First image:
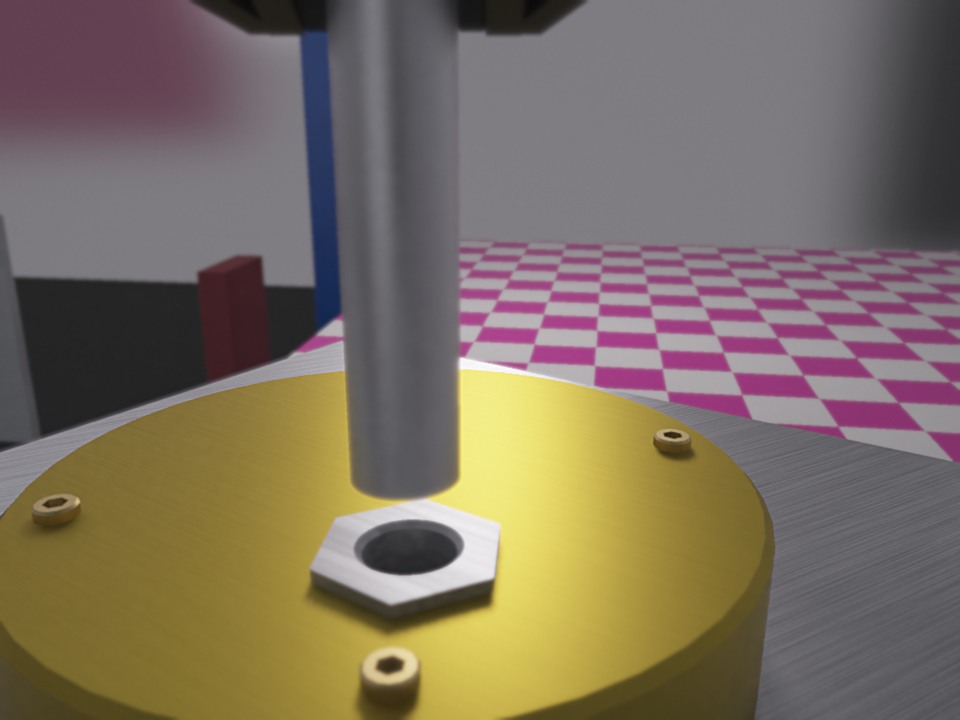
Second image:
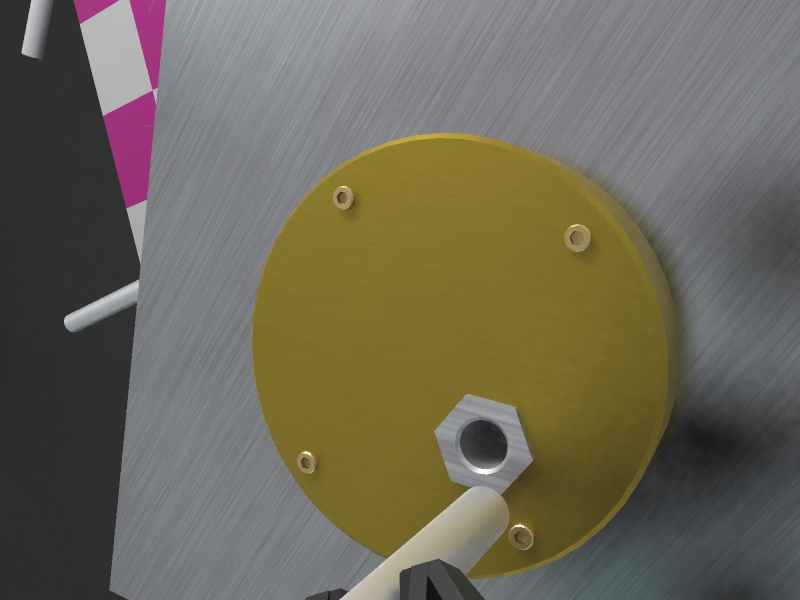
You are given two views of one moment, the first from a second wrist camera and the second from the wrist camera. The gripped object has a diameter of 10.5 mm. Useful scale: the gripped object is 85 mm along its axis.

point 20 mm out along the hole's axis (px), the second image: [446, 471]
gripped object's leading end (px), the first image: [406, 475]
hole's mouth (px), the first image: [409, 545]
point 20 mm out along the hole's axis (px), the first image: [404, 377]
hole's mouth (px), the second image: [482, 445]
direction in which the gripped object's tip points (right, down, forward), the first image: [0.00, 0.95, 0.30]
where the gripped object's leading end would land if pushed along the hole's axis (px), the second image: [505, 491]
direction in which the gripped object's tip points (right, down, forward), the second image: [0.44, -0.08, 0.90]
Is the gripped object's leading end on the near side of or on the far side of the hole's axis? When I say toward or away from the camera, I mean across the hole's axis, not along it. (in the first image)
near side
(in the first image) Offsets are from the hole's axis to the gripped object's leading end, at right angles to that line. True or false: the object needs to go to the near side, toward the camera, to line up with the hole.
False
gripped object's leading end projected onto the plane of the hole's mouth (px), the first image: [409, 600]
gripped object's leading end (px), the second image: [483, 512]
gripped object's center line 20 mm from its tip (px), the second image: [445, 550]
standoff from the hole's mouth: 13.6 mm
